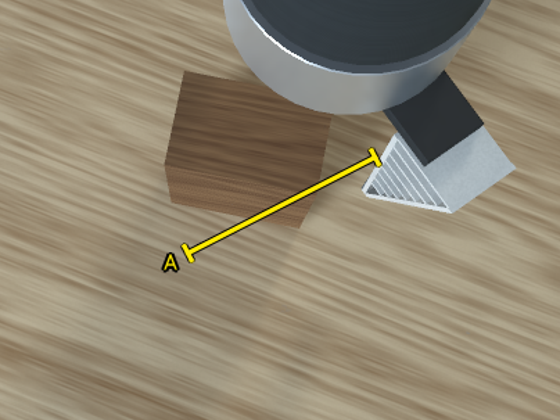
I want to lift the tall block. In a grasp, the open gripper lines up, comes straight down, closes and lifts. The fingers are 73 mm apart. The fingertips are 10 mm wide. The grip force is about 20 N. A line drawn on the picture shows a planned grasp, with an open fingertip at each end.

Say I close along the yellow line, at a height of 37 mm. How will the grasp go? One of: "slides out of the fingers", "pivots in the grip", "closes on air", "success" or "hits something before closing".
slides out of the fingers
